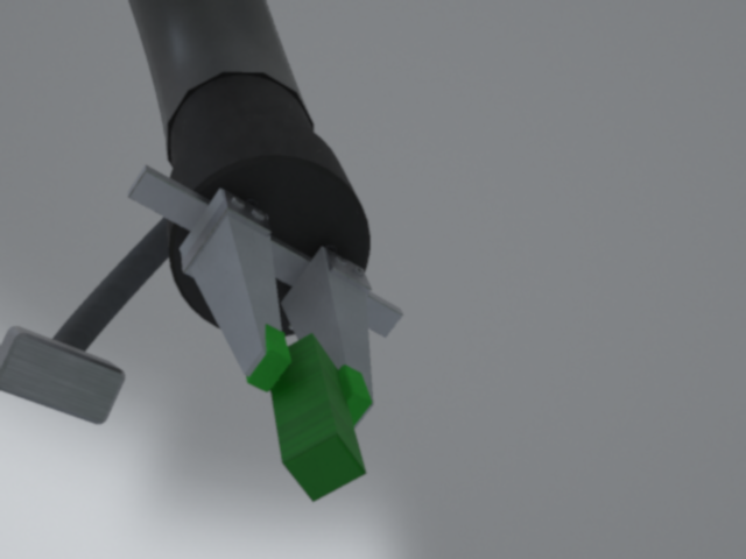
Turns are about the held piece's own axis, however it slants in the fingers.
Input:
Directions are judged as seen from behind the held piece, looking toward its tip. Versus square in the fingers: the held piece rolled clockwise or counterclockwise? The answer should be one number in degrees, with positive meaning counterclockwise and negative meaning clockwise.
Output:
26
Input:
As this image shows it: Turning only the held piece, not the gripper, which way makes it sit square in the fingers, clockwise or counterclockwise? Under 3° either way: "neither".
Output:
Counterclockwise
